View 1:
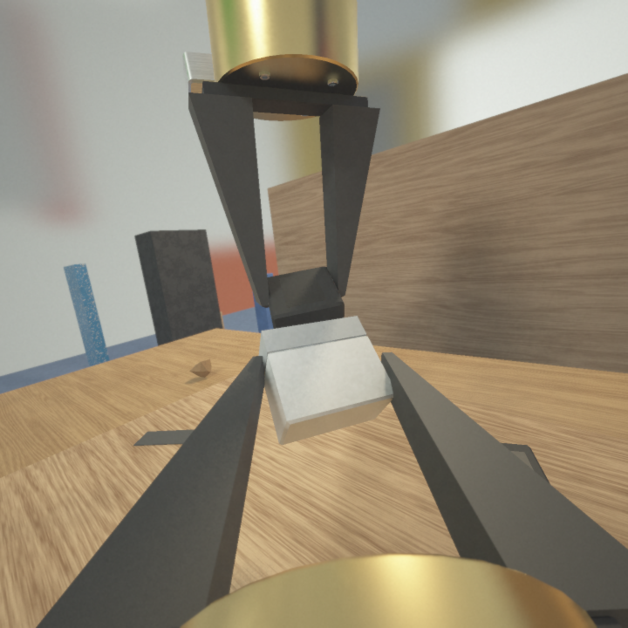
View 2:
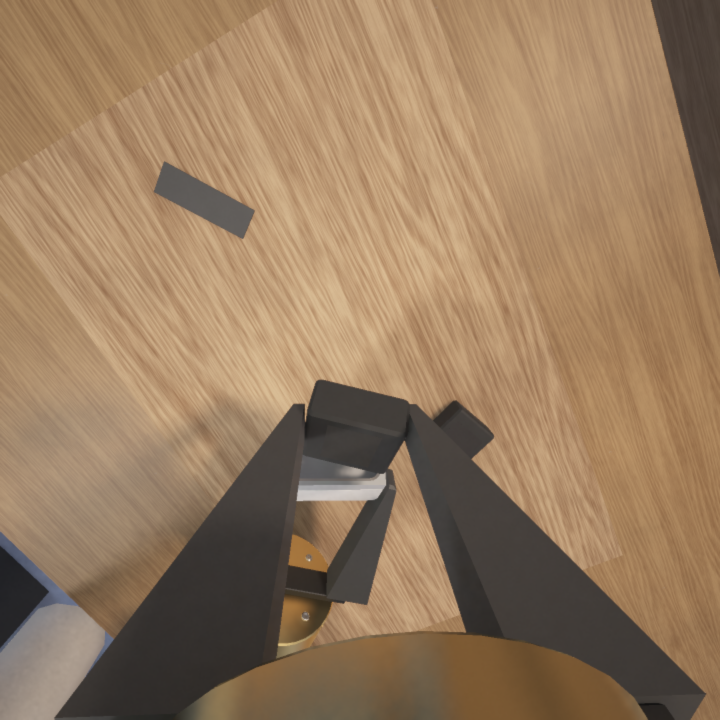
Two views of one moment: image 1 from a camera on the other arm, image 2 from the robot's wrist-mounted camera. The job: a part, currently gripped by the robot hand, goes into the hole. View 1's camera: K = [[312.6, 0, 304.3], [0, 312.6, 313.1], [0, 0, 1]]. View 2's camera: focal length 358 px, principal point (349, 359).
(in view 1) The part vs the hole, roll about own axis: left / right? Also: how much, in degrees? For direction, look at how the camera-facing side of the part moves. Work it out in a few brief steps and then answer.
Across its leading end, its midline runs from (276, 329) to (342, 315)
Matched to the hole, that would run from (276, 324) to (341, 320)
So it's rolled about 12° left
=> 12° left

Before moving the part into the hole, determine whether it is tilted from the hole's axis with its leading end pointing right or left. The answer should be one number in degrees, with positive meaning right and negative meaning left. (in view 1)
-3

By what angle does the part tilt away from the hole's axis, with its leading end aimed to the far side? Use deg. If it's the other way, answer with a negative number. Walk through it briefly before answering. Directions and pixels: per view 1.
Leading end at (309, 322)
30 mm back along its center line: (299, 289)
If it were straight, that would be at (294, 283)
The difference has a component of 6.4 px to the far side
At about 1.04 px/mm, that's 6.4 / 1.04 = 6.2 mm
Its back end leans asin(6.2 / 30) = 12° that way, so its leading end points to the near side
=> -12

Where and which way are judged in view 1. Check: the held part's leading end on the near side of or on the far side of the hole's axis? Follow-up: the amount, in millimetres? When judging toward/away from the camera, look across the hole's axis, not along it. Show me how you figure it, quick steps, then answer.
View 1: leading end at (309, 322), hole at (306, 339)
View 2: leading end at (346, 448), hole at (334, 455)
Let g be the gap along the axis, d the offset away from view 1's camera, and s the offset to the right in view 1
s ≈ 4.9 mm
In view 1 it looks 8.2 mm out along the axis: 0.87 g - 0.5 d + 0.01 s = 8.2
In view 2 it looks 3.5 mm out along the axis: 0.27 g + 0.91 d - 0.32 s = 3.5
Solving: g = 10.7 mm, d = 2.4 mm
=> 2.4 mm to the far side

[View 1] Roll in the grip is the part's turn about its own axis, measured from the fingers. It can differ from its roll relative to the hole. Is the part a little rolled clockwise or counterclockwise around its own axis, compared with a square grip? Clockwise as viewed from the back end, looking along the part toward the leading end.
clockwise
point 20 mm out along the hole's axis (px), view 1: (295, 310)
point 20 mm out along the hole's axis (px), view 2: (334, 443)
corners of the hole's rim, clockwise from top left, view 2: (292, 434), (376, 435), (378, 477), (289, 477)
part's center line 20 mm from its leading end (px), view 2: (353, 427)
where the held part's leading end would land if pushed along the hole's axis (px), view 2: (345, 454)
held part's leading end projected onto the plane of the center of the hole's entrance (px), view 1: (316, 338)

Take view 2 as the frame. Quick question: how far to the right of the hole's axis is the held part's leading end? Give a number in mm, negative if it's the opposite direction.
+5.4

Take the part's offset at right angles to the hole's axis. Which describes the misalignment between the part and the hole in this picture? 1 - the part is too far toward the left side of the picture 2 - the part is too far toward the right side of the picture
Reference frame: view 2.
2

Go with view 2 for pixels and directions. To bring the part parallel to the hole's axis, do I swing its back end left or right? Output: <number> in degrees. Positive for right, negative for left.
-6

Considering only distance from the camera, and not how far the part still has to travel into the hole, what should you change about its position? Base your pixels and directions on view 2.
Move it closer to the camera

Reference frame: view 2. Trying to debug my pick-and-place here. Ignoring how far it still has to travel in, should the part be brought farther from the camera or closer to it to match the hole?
Closer
